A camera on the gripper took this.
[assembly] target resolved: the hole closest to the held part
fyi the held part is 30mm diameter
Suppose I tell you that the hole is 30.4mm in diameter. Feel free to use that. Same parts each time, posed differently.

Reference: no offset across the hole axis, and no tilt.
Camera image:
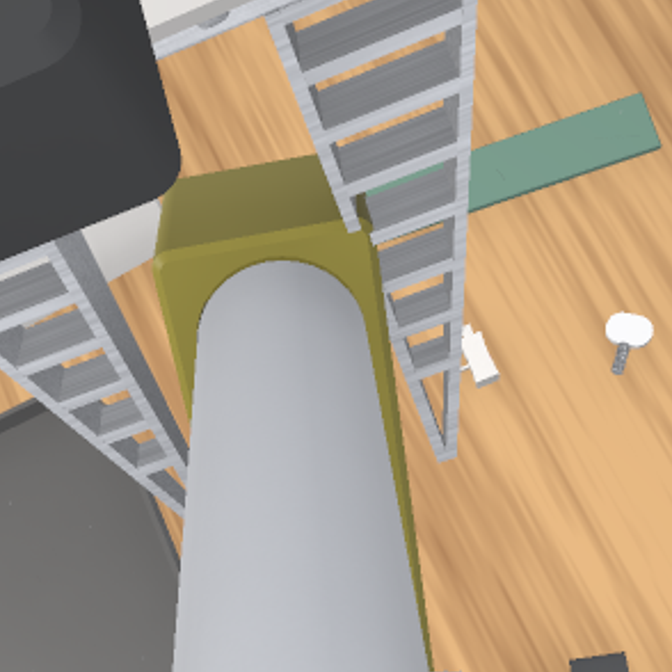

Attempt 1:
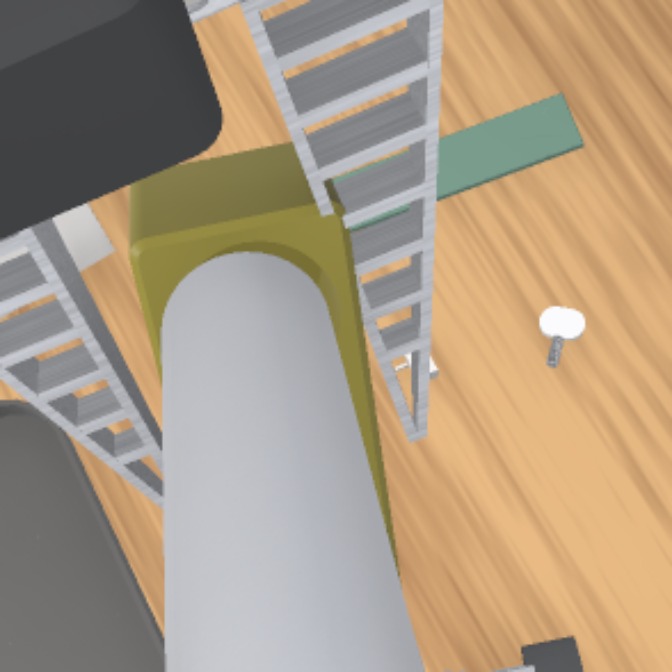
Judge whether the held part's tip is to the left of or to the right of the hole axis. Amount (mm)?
Left, 2 mm

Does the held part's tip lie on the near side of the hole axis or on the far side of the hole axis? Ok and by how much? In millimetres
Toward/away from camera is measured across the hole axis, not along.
Near side, 2 mm

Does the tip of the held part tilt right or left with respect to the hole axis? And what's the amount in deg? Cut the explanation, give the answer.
Right, 1 degree

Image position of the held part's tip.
[246, 333]

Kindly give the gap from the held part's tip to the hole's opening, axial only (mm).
8 mm

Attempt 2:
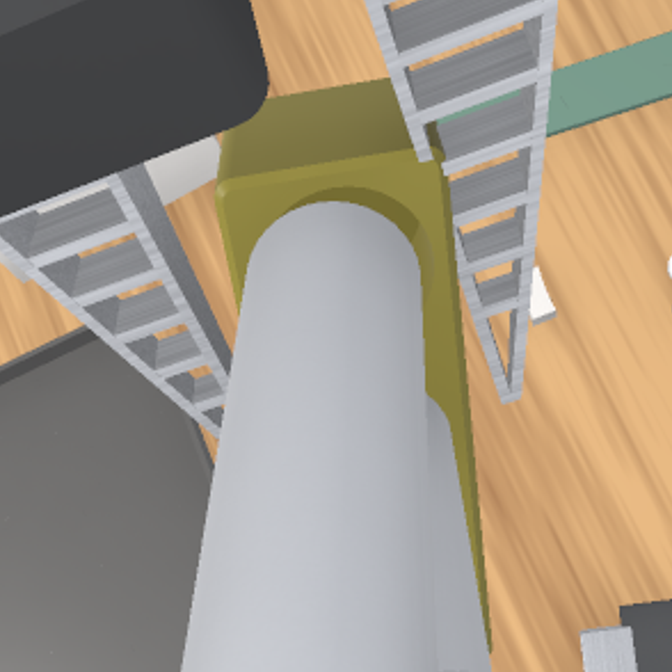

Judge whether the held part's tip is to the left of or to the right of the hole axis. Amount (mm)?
Left, 2 mm

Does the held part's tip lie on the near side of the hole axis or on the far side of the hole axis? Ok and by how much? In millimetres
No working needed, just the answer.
Far side, 1 mm

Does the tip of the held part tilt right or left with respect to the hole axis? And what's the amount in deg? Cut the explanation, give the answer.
Right, 3 degrees

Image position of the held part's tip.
[333, 284]

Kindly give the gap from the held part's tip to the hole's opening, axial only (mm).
2 mm

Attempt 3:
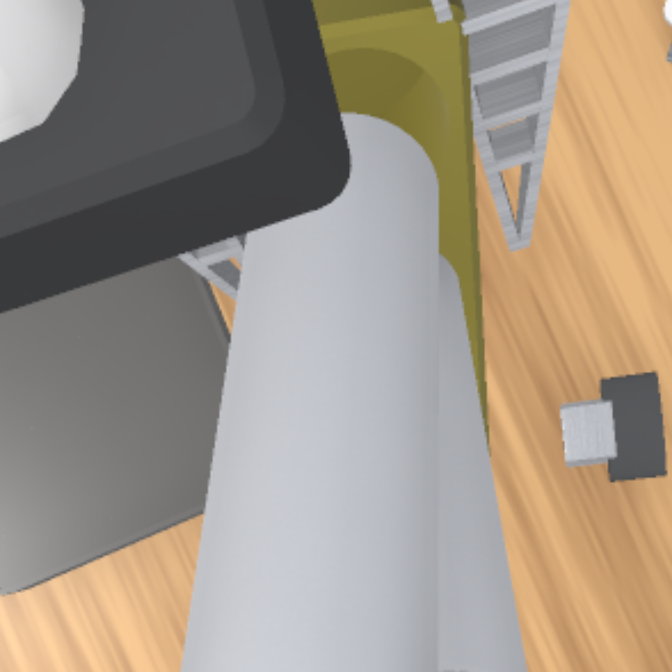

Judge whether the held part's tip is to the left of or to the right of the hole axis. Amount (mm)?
Left, 3 mm

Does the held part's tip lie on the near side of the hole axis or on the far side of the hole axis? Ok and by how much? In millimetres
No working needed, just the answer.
Far side, 3 mm

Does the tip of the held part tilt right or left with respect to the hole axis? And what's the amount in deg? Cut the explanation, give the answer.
Right, 6 degrees

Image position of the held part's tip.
[346, 197]

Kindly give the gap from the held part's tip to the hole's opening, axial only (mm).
13 mm

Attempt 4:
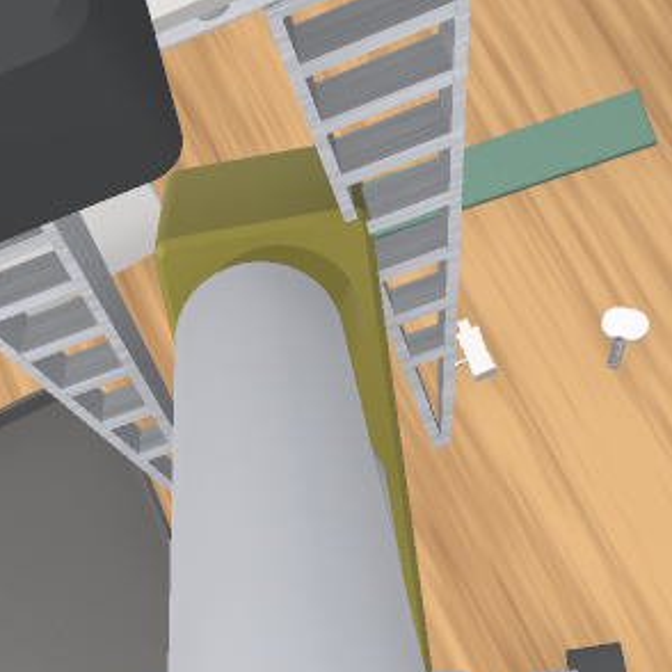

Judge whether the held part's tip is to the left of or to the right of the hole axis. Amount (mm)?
Left, 4 mm

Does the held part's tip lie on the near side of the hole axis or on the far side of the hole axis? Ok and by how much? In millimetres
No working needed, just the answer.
0 mm

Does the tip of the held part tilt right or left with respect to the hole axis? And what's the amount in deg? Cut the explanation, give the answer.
Left, 2 degrees

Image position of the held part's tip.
[259, 343]

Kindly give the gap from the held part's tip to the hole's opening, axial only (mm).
8 mm
